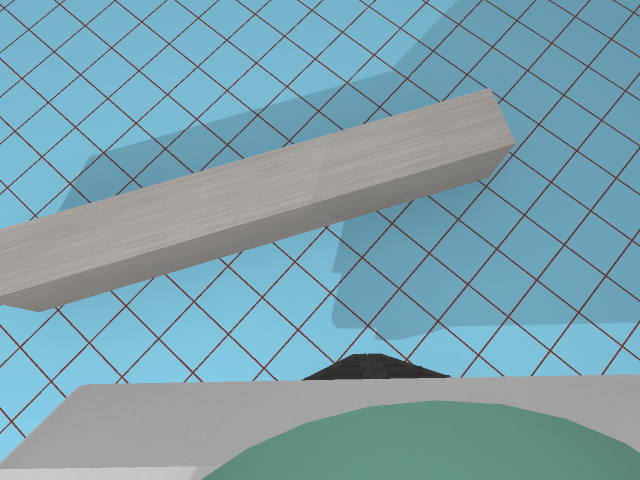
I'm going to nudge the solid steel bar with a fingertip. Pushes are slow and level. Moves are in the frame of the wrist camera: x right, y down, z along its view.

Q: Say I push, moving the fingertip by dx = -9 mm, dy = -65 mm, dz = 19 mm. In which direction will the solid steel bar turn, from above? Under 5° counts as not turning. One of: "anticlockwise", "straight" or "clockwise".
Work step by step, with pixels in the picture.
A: The push goes from (367, 364) to (332, 149).
In the picture, it goes mostly up.
The center of mass is at (257, 203).
The push's line passes right of the center of mass.
Pushing up, right of the center of mass, turns it counterclockwise.
Answer: anticlockwise

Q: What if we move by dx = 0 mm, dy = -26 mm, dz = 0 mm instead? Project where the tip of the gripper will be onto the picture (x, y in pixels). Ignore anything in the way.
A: (367, 274)

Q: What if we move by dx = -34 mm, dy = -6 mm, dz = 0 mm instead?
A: (247, 344)
